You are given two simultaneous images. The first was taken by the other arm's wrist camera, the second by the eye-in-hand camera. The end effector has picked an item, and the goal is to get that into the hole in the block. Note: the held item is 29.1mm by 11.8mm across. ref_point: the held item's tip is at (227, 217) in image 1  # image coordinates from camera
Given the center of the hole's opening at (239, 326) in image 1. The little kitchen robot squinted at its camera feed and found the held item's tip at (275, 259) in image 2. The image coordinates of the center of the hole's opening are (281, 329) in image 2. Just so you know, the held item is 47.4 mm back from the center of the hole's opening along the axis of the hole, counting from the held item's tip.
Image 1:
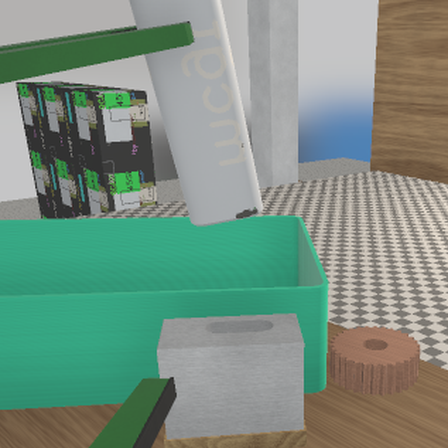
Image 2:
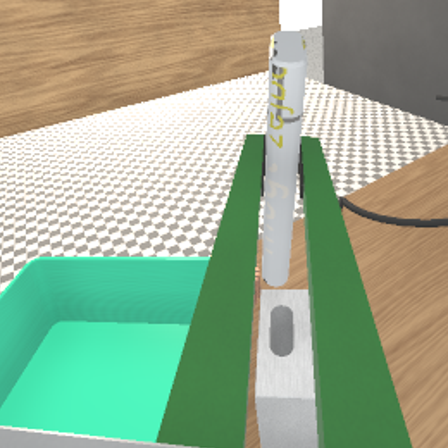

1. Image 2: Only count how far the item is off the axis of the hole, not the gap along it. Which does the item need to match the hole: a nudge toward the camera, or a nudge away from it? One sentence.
It needs a nudge away from the camera.

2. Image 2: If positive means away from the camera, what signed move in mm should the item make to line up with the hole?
+2.5 mm

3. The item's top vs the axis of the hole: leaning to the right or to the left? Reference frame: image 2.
right

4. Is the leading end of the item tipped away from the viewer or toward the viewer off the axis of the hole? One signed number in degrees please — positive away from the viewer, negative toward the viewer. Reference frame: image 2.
11

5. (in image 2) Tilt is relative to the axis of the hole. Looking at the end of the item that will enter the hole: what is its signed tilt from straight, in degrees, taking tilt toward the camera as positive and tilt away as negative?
-11°
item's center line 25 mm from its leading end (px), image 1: (212, 154)
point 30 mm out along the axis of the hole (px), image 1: (236, 259)
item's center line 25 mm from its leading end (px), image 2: (277, 222)
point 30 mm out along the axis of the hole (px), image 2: (277, 284)
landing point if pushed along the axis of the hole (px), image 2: (281, 333)
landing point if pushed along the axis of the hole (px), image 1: (233, 326)

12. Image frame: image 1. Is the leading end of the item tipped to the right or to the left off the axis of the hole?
right

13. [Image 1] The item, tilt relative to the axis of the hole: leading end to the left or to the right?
right
